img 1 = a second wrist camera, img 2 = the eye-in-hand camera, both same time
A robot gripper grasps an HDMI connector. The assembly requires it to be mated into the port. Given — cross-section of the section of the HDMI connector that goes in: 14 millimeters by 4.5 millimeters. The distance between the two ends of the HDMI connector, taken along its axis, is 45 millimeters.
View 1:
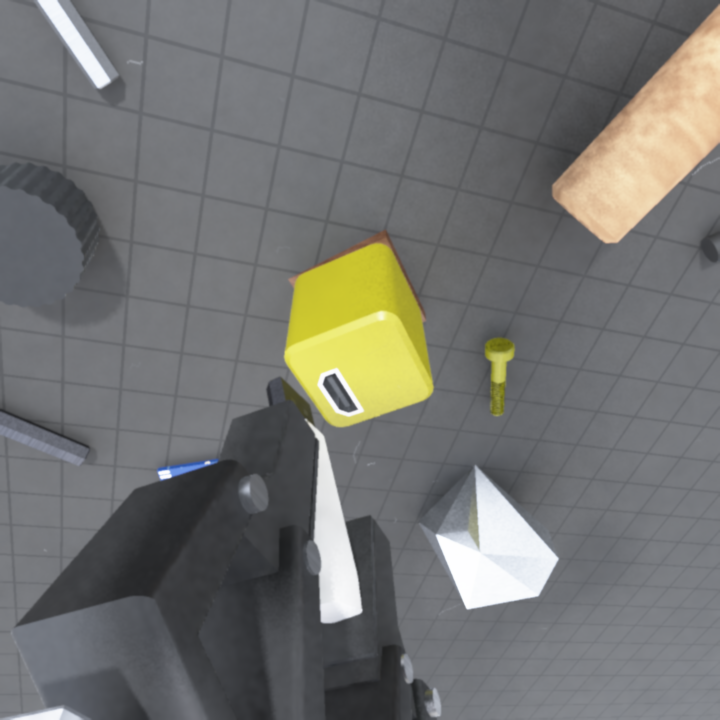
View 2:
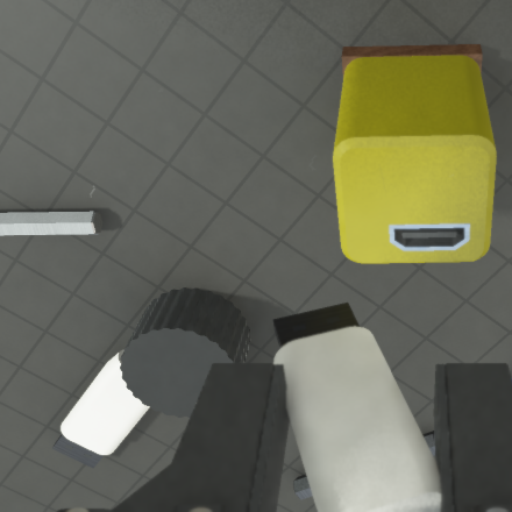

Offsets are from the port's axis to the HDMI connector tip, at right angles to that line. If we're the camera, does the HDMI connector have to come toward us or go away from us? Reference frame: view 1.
away from us

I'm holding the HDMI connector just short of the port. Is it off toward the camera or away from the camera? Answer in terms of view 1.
It's off toward the camera.

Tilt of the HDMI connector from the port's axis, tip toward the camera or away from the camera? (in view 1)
Toward

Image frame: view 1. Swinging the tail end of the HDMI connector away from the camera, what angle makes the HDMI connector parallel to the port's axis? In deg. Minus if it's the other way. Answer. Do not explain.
-14

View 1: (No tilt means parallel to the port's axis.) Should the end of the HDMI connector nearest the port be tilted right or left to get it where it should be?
right
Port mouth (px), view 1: [338, 394]
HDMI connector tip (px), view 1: [286, 394]
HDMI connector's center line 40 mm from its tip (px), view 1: [325, 583]
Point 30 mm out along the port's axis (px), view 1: [336, 484]
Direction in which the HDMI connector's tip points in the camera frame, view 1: [-0.23, -0.79, 0.57]
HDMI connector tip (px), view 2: [311, 319]
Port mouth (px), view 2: [429, 237]
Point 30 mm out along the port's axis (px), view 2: [435, 346]
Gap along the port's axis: 21.9 mm
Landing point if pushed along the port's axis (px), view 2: [321, 243]
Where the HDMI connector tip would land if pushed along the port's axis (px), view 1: [294, 333]
